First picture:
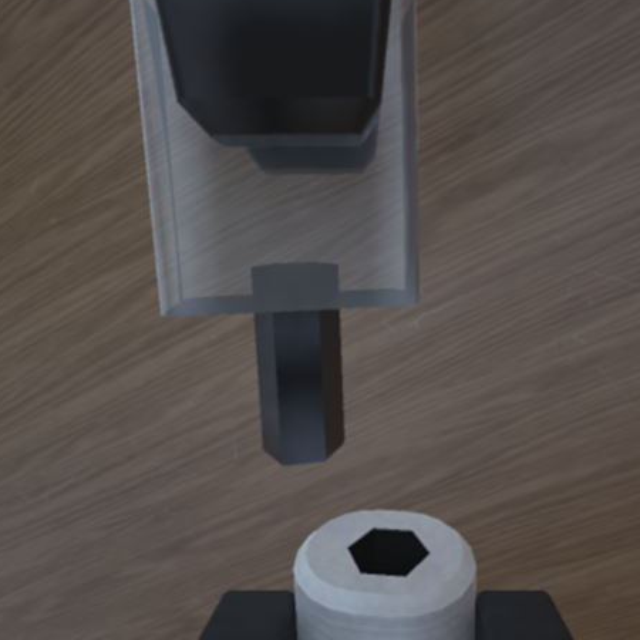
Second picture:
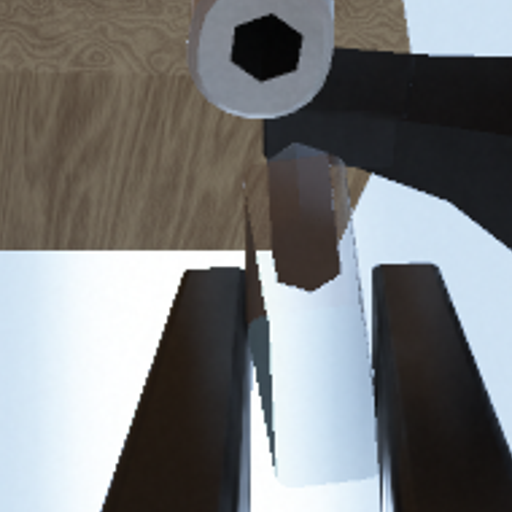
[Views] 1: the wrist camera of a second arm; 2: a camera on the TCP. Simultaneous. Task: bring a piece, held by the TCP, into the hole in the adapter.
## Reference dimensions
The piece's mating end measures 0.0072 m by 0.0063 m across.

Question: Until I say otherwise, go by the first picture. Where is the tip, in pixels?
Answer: [304, 448]
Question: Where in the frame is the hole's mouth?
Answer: [388, 550]
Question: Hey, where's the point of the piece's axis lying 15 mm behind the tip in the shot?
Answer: [295, 281]
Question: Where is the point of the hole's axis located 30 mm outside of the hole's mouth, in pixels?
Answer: [382, 248]
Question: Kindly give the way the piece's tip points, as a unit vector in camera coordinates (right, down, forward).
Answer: [0.02, 0.99, 0.16]
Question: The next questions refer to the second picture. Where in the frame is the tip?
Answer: [299, 170]
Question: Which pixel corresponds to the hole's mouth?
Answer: [266, 48]
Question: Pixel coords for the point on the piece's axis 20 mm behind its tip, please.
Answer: [308, 285]
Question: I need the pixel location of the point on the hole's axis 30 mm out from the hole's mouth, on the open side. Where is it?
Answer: [263, 205]
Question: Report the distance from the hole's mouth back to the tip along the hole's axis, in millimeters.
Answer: 12 mm
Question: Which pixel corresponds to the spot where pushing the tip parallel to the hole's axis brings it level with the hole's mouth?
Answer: [298, 108]
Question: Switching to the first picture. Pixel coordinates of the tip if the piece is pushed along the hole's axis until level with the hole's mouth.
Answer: [309, 576]
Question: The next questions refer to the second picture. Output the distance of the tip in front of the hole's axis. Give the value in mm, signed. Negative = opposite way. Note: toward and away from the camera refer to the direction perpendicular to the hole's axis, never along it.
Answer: -7
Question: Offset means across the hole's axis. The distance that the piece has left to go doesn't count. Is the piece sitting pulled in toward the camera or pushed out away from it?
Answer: Pushed out away from the camera, 7 mm.
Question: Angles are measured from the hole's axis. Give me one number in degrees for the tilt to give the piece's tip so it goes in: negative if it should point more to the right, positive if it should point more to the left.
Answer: -2°
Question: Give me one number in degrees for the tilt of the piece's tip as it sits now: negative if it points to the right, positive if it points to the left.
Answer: +2°
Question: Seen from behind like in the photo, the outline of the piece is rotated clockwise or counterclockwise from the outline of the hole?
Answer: counterclockwise
